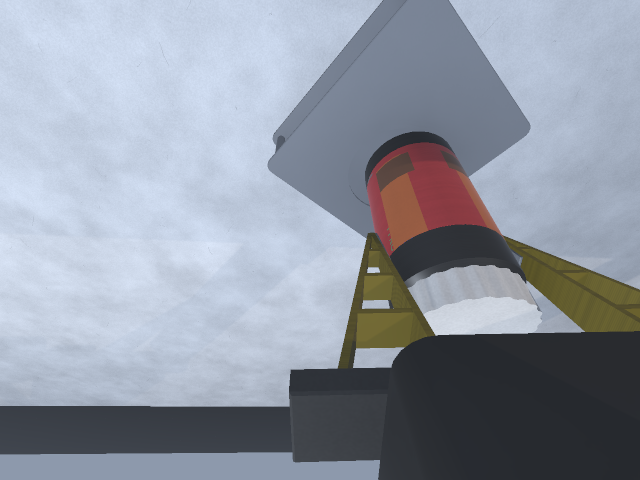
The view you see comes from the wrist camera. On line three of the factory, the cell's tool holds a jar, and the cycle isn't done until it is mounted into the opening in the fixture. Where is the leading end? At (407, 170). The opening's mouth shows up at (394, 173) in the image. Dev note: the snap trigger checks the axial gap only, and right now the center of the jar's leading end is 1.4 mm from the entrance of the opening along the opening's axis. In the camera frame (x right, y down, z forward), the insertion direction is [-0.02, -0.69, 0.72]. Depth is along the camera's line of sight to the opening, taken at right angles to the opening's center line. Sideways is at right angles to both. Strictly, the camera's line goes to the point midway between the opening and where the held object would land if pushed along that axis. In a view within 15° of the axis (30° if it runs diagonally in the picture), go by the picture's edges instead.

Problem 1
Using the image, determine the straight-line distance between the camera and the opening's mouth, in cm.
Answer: 18.8 cm
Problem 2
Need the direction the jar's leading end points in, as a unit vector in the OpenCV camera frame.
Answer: [-0.02, -0.73, 0.68]
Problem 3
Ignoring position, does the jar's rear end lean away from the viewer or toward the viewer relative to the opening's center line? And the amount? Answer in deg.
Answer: away, 2 degrees
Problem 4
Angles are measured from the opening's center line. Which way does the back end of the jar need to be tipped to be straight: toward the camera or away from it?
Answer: The back end needs to be tipped toward the camera.
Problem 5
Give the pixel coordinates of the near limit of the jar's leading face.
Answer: (395, 137)
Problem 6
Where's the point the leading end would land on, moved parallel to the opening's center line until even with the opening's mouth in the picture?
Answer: (407, 169)
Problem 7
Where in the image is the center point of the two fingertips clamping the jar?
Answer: (429, 237)
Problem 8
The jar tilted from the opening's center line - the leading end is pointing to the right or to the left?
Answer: right
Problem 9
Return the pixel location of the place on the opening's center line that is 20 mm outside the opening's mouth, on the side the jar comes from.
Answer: (401, 193)
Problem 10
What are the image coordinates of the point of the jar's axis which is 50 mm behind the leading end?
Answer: (430, 232)
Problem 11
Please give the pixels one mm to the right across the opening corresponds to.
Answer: 1.8
